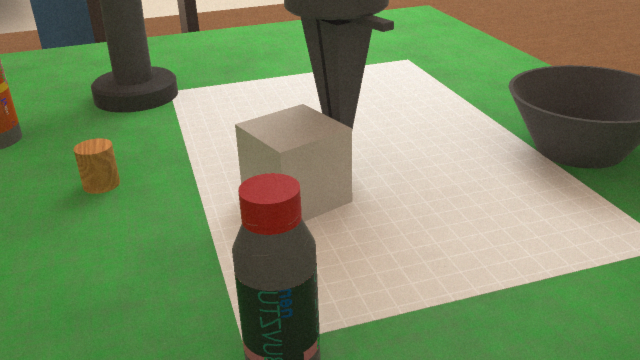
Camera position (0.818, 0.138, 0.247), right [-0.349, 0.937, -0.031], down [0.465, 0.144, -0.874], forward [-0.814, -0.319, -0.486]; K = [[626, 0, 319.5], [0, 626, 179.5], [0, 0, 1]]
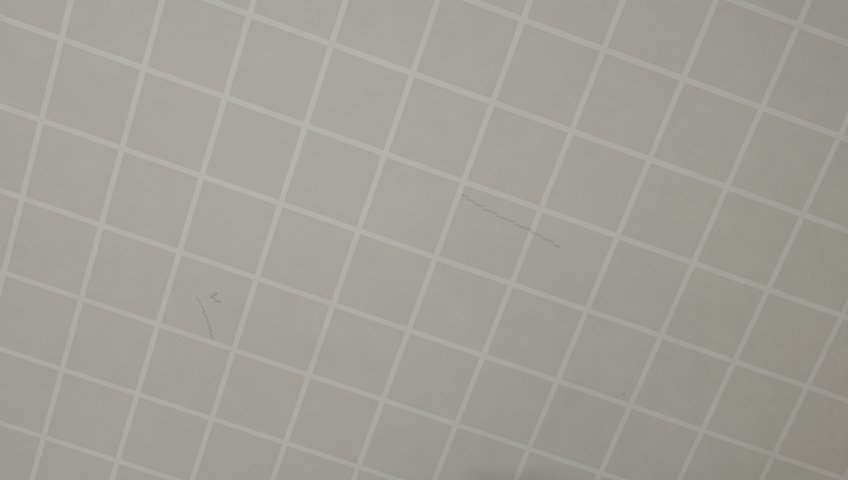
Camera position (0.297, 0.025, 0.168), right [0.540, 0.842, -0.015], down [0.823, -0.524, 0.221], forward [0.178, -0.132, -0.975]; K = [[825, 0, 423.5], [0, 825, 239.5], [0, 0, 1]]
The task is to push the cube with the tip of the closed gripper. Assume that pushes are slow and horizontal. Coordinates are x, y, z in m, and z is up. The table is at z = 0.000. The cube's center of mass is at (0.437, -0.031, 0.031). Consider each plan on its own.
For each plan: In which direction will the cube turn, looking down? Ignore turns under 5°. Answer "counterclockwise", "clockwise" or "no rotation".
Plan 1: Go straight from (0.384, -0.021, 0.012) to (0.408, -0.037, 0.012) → counterclockwise
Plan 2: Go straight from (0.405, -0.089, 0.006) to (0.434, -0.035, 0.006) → no rotation
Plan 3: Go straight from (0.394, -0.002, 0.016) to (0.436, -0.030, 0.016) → no rotation
